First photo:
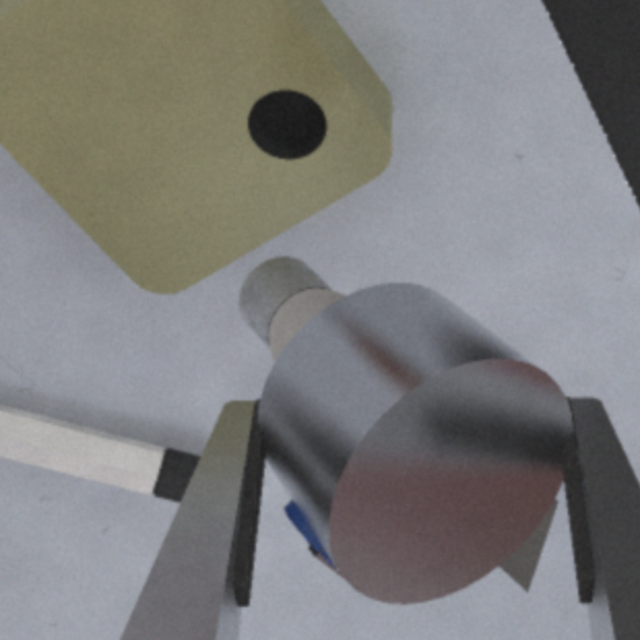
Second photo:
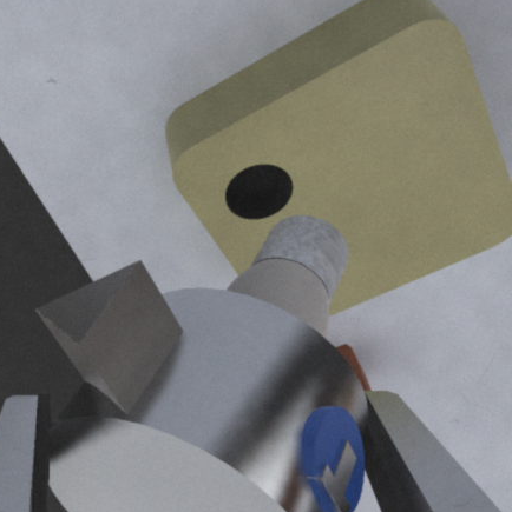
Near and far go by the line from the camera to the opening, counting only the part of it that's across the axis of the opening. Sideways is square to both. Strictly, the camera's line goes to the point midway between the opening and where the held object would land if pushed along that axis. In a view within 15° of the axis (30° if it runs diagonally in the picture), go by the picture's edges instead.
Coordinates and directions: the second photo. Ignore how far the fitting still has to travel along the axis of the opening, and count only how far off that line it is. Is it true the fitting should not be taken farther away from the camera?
No
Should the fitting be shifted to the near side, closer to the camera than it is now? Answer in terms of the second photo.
No
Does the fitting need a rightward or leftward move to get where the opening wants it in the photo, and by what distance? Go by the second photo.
Leftward, 5 mm
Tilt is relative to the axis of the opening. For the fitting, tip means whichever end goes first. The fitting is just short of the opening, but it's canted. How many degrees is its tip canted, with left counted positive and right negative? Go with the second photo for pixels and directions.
-29°
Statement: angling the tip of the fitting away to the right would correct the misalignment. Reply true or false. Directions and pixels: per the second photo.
false
